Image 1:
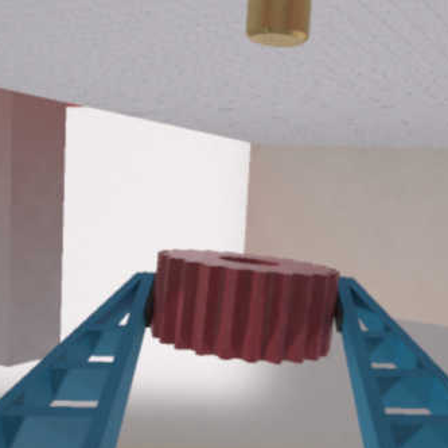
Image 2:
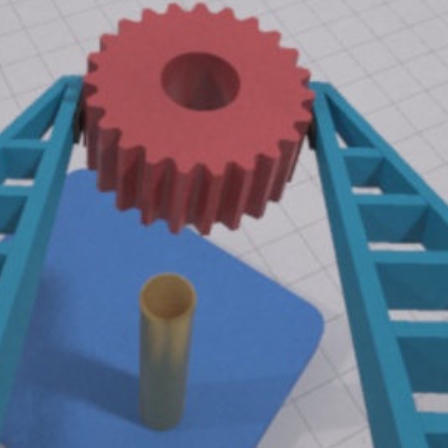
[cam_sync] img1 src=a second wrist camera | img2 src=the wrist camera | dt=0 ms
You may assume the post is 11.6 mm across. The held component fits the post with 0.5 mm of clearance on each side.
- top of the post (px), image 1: (277, 40)
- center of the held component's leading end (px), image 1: (249, 260)
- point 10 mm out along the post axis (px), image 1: (273, 97)
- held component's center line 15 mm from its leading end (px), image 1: (241, 334)
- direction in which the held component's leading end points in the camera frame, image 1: [0.11, -0.98, -0.13]
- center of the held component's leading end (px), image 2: (190, 144)
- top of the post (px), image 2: (168, 296)
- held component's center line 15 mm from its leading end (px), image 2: (199, 86)
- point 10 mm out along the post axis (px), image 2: (169, 271)
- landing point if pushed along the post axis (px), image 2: (181, 266)
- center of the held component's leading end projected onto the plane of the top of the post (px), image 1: (262, 48)
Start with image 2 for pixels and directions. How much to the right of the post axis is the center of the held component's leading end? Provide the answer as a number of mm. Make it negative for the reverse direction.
2
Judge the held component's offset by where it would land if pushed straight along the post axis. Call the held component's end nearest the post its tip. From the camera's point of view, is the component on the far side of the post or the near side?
The far side
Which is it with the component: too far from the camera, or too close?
Too far from the camera, 7 mm.
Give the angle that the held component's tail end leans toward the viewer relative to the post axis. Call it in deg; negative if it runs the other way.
0
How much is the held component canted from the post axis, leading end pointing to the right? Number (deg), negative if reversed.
-3
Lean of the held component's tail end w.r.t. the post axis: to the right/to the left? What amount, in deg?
right, 3°
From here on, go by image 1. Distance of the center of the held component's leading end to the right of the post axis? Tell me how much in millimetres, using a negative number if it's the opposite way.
-3
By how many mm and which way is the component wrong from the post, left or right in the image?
3 mm left
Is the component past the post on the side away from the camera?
Yes
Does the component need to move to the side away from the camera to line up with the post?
No
